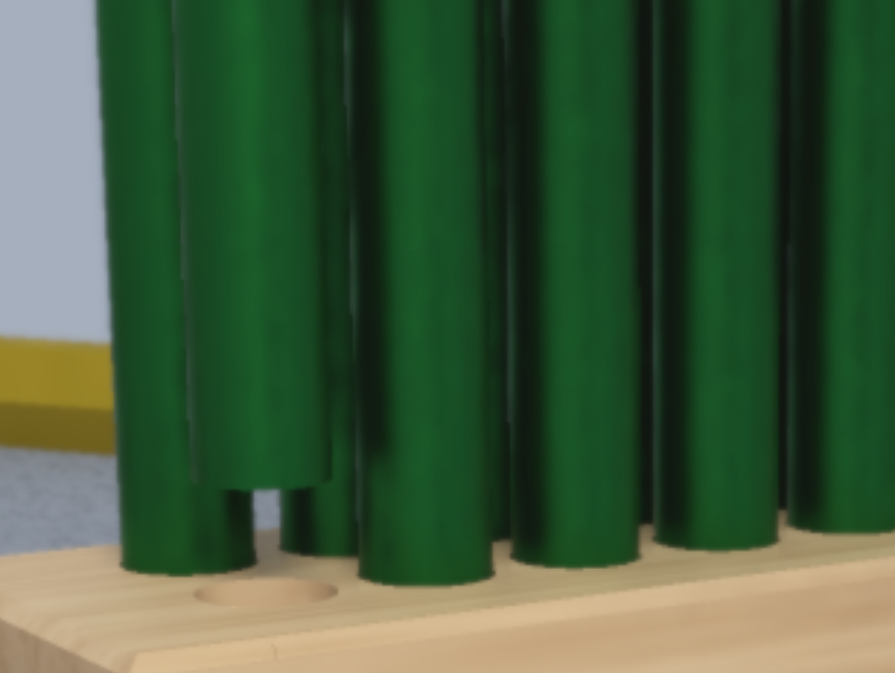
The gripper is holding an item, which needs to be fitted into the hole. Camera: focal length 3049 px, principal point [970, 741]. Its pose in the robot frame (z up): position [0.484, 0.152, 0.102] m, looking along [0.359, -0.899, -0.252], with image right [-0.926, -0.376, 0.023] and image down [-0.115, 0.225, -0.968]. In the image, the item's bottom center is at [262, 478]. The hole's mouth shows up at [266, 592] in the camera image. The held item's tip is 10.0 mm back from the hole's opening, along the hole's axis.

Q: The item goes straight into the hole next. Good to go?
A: Yes. It's lined up and straight, so slide it straight in.
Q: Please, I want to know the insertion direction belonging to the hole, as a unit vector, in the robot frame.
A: [0.00, 0.00, -1.00]
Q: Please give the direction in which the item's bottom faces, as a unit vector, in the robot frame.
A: [0.00, 0.00, -1.00]
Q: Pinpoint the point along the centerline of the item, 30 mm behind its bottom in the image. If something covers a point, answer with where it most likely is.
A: [249, 122]
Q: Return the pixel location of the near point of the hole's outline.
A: [267, 607]
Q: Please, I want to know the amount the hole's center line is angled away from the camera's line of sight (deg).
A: 78°
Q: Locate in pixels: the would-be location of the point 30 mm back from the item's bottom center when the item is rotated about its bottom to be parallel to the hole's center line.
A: [249, 122]
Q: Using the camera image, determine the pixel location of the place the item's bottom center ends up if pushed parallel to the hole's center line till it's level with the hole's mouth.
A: [266, 592]
